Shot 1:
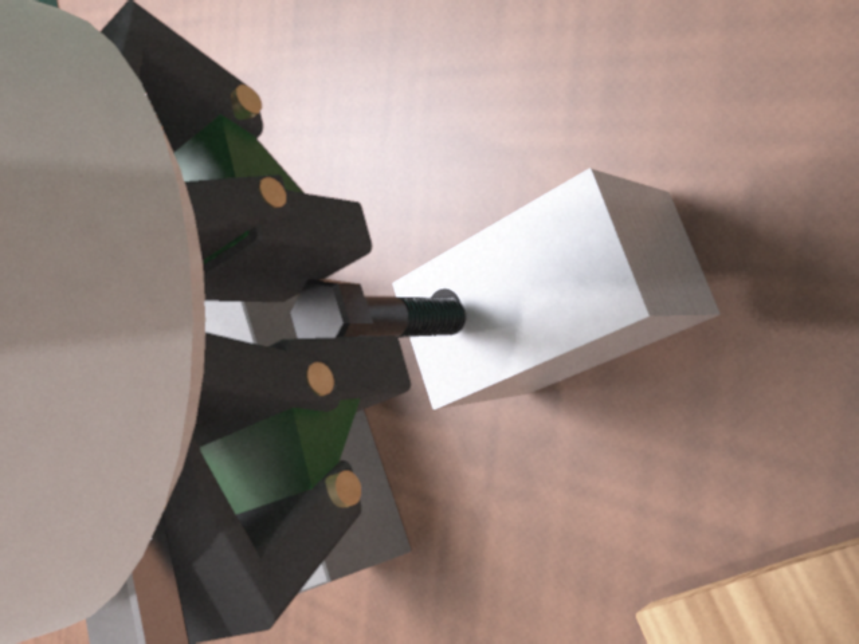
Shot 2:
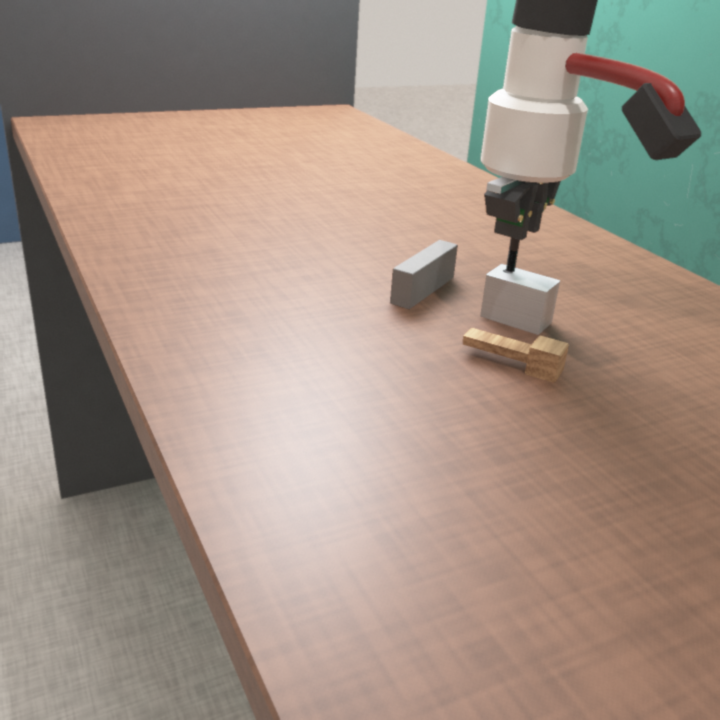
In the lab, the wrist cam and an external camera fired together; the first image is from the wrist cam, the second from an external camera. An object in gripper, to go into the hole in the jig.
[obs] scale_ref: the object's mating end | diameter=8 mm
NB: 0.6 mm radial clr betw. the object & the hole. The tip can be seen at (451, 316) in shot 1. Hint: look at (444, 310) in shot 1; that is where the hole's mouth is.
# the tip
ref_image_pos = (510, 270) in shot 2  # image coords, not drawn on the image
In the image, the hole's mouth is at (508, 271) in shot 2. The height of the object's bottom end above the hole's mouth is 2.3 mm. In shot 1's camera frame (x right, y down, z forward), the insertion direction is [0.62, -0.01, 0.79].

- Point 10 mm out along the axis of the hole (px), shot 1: (413, 310)
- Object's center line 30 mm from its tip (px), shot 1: (347, 317)
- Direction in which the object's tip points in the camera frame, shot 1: [0.62, -0.01, 0.78]
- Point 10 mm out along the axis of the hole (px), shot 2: (509, 259)
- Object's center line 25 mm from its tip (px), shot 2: (514, 241)
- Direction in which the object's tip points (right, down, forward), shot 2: [-0.06, 0.88, 0.47]
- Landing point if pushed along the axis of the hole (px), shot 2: (509, 273)
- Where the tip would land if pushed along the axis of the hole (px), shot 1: (458, 316)
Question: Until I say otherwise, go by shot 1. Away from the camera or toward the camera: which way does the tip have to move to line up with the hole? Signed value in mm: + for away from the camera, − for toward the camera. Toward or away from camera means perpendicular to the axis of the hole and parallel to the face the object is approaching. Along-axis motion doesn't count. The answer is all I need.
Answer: 4
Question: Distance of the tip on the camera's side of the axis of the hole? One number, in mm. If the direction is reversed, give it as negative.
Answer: 4
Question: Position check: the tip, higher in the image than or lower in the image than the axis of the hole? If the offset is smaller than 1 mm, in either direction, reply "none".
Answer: Lower
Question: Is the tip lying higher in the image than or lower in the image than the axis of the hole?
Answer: Lower
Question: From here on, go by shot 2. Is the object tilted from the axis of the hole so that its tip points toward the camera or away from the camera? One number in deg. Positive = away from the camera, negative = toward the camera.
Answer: 0
